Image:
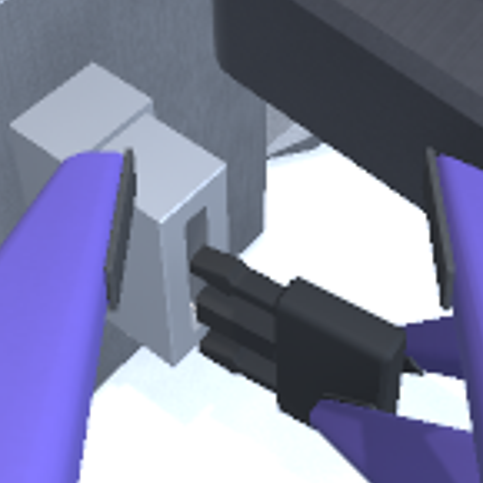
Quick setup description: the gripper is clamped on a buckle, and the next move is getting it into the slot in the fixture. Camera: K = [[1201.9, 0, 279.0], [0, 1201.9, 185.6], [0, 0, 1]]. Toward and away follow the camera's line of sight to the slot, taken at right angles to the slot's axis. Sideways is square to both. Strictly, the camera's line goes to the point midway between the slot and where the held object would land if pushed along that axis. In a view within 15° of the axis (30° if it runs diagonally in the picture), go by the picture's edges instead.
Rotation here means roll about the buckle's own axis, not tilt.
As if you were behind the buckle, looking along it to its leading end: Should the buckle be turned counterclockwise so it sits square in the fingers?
Yes

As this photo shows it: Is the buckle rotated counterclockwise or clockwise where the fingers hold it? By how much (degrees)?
9° clockwise

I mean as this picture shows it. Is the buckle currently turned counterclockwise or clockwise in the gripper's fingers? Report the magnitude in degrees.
9° clockwise

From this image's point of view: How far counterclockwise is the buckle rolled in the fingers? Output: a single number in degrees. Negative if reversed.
-9
